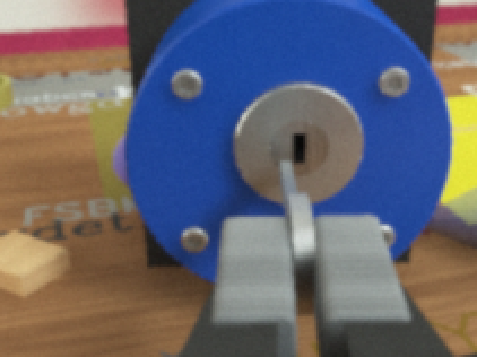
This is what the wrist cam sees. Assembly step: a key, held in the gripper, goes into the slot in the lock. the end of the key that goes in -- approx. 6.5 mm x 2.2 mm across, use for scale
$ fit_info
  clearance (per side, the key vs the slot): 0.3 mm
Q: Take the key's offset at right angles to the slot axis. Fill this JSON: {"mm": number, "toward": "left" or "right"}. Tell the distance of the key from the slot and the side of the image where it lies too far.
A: {"mm": 3.8, "toward": "left"}
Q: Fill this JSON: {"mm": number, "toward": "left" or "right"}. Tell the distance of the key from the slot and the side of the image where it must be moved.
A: {"mm": 3.8, "toward": "right"}
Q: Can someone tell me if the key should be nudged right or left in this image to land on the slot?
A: It should be nudged right.
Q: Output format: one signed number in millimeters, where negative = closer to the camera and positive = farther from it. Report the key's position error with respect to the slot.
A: 3.4
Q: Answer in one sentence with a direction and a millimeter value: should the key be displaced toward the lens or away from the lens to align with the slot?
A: It should be displaced 3.4 mm toward the lens.
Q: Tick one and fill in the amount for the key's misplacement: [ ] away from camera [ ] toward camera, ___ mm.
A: Away from camera, 3.4 mm
